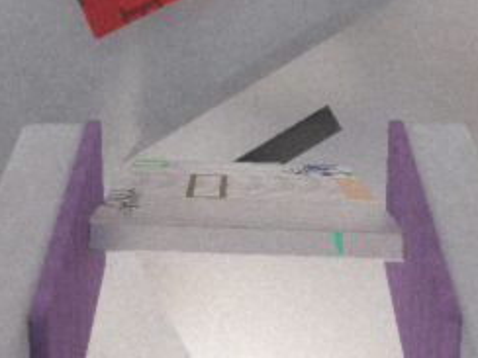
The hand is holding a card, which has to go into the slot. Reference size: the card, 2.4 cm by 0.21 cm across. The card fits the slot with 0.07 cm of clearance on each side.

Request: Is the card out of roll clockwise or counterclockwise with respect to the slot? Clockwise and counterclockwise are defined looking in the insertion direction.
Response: clockwise

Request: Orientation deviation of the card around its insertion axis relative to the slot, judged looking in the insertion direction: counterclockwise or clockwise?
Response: clockwise

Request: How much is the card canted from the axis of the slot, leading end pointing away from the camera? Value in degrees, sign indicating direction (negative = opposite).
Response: 13

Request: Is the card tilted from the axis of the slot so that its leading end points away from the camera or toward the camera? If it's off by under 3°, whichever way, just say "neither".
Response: away

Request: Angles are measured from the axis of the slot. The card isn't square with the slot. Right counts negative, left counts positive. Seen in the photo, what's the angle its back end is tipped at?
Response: -3°
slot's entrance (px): (249, 168)
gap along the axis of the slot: 13.4 mm
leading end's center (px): (240, 172)
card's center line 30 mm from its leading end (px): (245, 235)
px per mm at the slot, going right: 8.0

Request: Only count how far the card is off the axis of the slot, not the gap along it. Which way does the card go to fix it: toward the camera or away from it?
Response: Away from the camera, 4.3 mm.

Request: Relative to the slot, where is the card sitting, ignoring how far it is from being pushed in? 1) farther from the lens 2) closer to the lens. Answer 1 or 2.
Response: 2
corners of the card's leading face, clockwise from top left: (133, 158), (348, 165), (348, 186), (132, 179)
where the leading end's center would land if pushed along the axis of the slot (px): (251, 132)
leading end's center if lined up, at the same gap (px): (238, 213)
